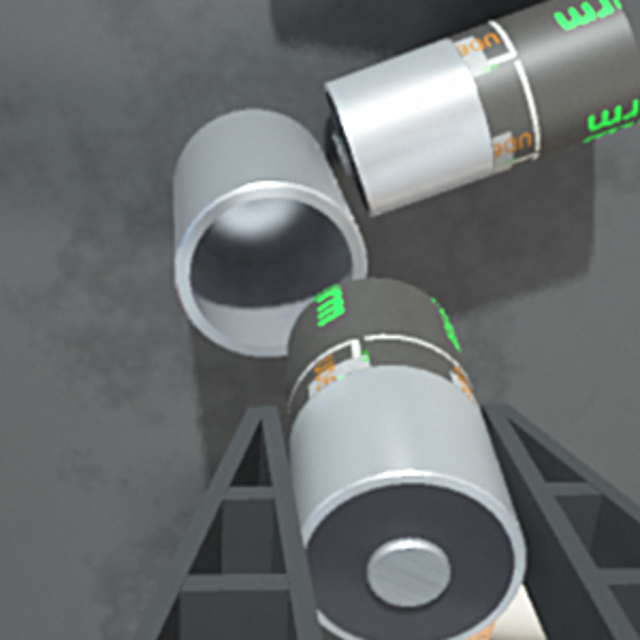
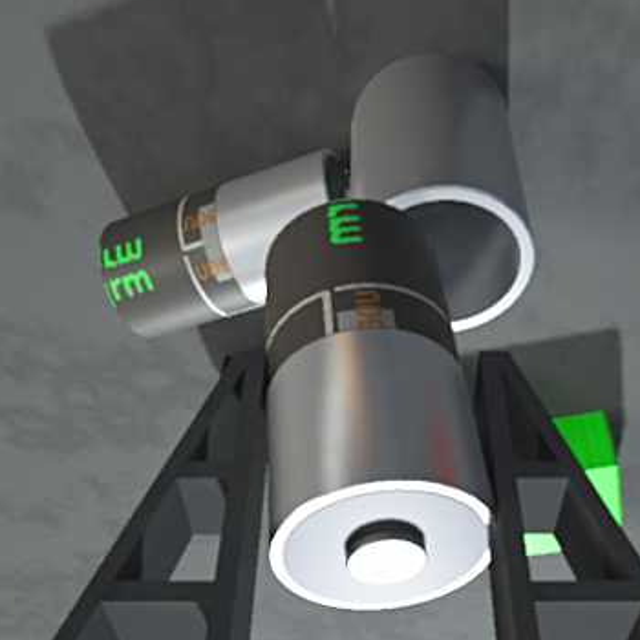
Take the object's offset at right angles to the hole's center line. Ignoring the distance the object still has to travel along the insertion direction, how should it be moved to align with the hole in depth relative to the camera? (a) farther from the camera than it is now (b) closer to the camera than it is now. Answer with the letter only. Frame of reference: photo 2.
a
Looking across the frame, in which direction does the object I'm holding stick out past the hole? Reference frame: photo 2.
To the left.
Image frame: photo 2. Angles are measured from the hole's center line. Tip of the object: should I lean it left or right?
Right.
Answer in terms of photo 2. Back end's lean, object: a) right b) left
a
